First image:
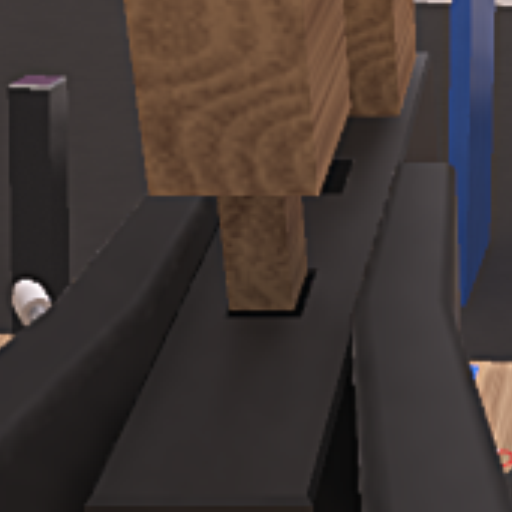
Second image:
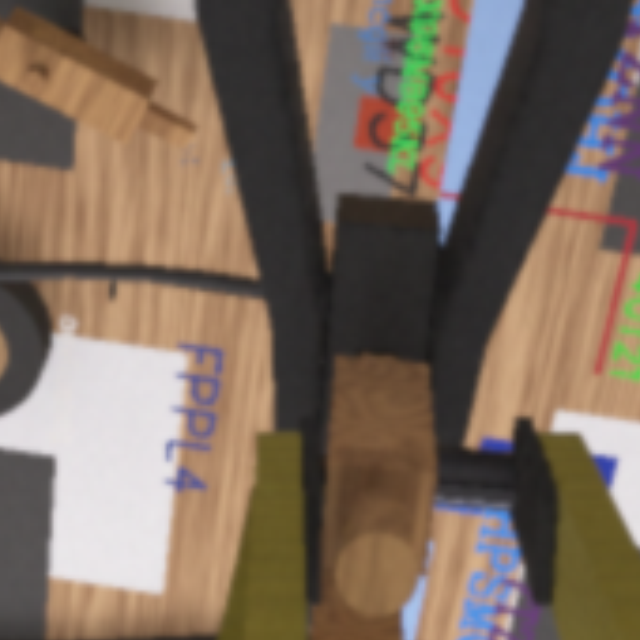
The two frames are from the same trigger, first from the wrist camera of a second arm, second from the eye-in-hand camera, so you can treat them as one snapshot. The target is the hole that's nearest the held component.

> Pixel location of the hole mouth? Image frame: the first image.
(272,292)

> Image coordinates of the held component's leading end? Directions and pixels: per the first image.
(269,291)

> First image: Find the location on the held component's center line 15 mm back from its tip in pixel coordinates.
(252,112)

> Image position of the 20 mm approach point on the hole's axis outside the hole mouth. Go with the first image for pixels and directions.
(248,49)

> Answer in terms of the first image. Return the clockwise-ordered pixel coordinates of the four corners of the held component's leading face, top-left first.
(246,271), (307,271), (294,311), (229,311)

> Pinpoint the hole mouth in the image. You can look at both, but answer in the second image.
(376,372)

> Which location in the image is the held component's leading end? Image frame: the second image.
(377,372)

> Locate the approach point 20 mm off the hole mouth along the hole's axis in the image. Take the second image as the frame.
(376,428)

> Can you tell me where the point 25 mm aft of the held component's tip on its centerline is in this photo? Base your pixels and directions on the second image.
(377,444)

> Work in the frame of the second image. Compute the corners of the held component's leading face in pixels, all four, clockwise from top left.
(361,353), (397,356), (393,390), (358,387)

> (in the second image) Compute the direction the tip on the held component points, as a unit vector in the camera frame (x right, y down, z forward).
[0.06, -0.28, 0.96]

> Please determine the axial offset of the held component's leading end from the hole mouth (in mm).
0.2

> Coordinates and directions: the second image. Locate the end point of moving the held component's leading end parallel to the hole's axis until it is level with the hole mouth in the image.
(377,371)

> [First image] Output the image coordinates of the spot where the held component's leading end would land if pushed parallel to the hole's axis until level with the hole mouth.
(269,292)

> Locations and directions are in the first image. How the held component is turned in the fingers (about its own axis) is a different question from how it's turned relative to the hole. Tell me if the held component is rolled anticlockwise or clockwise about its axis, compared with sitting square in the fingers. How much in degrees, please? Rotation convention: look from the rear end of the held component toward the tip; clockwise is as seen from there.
4 degrees clockwise

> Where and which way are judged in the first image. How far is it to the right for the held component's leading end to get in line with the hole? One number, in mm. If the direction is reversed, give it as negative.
0.2

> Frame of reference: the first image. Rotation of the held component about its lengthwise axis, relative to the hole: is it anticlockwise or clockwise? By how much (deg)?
0 degrees

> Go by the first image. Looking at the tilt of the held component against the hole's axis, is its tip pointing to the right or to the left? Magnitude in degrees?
0 degrees

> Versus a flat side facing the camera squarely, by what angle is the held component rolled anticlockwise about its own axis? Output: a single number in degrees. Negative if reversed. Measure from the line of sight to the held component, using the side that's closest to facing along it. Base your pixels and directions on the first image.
-17
